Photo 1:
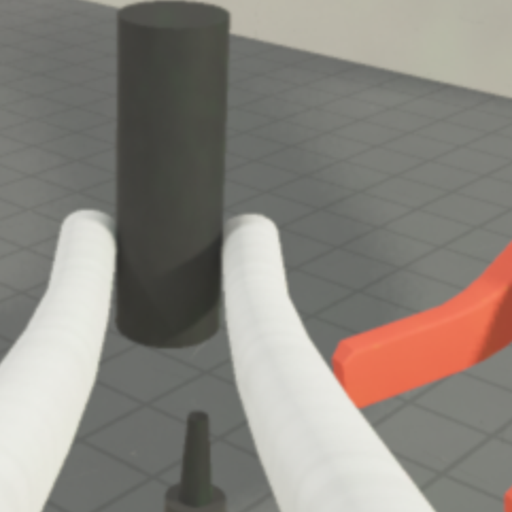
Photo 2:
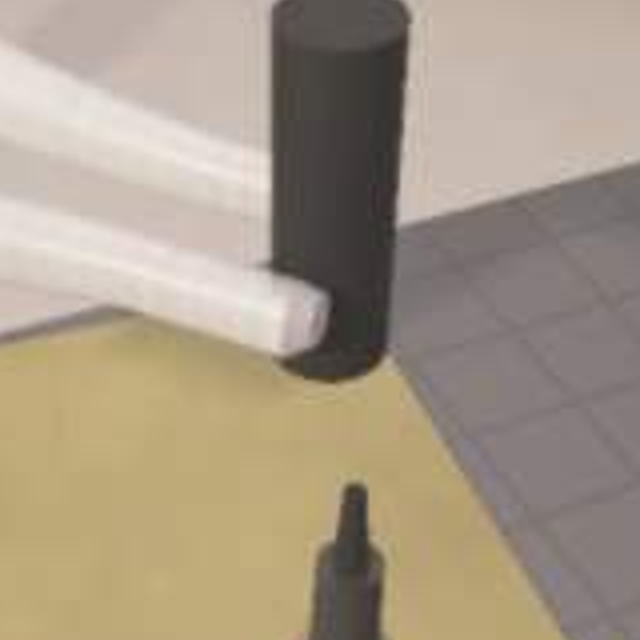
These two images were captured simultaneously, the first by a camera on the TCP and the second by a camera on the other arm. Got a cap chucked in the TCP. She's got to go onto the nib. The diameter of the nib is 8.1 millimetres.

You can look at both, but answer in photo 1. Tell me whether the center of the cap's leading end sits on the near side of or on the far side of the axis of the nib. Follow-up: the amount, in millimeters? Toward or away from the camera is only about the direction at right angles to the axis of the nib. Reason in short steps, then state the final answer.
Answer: Photo 1: bottom at (167,325), nib at (198,416)
Photo 2: bottom at (328,346), nib at (355,490)
Let g be the gap along the axis, d the offset away from photo 1's camera, and s the offset to the right in photo 1
s ≈ -3.8 mm
In photo 1 it looks 9.6 mm out along the axis: 0.87 g + 0.5 d + 0.01 s = 9.6
In photo 2 it looks -3.6 mm across the axis (right is positive): 0.94 d - 0.35 s = -3.6
Solving: g = 14.1 mm, d = -5.2 mm
So: 5.2 mm to the near side
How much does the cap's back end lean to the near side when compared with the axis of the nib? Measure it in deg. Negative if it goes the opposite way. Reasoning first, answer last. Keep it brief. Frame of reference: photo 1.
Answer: If it were straight, the cap would be seen about 64° from end-on
It's seen about 63° from end-on
Its back end leans 64 - 63 = 1° to the near side, so its bottom points to the far side
So: +1
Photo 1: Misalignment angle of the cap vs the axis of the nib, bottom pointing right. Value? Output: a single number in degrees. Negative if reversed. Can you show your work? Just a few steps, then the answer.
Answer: Bottom at (167,325)
30 mm back along its center line: (172,60)
If it were straight, that would be at (174,59)
The difference has a component of 1.5 px left
At about 9.82 px/mm, that's 1.5 / 9.82 = 0.2 mm
Its back end leans asin(0.2 / 30) = 0° that way
So: 0
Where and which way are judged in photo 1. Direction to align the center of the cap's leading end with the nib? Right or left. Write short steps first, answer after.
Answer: Bottom at (167,325), nib at (198,416)
Gap along the axis ≈ 14.1 mm
Pushed straight on, it lands at (164,438)
Its miss has a component of 32.9 px left
Scale that way ≈ 8.76 px/mm
Offset = 32.9 / 8.76 = 3.8 mm
So: Right
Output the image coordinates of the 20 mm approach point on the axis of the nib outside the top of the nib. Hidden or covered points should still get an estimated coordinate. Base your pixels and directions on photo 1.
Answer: (203,257)
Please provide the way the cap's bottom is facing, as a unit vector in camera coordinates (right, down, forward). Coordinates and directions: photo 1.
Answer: [-0.01, 0.94, 0.34]
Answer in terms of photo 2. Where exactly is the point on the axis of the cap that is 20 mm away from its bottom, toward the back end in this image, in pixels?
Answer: (335,170)
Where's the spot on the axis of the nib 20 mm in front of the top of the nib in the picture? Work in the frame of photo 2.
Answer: (367,338)
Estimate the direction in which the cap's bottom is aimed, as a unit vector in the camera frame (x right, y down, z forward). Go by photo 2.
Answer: [0.01, 0.74, 0.67]
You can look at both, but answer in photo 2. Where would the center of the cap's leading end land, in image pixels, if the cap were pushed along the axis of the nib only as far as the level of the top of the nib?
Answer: (323,450)
